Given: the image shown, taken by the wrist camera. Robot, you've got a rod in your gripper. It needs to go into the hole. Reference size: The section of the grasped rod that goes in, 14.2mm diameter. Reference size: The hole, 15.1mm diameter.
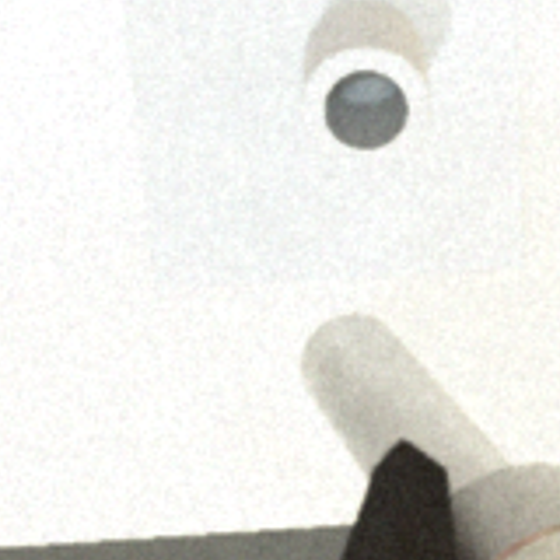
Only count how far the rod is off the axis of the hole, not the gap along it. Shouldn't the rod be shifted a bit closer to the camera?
Yes
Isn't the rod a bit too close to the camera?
No
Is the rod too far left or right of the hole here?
left
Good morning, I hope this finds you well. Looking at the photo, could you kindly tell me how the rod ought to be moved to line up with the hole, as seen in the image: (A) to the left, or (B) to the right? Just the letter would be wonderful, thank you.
B
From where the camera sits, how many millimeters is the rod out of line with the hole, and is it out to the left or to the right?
3 mm, to the left
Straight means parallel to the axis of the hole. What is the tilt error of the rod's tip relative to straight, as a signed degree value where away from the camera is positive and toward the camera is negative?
+9°
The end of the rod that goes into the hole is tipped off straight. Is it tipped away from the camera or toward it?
away
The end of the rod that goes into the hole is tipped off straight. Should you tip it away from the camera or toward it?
toward
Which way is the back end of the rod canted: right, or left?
It's canted right.
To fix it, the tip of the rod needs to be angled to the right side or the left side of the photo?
It needs to be angled to the right side.
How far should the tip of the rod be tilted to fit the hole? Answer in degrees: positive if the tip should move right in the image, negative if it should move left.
+13°
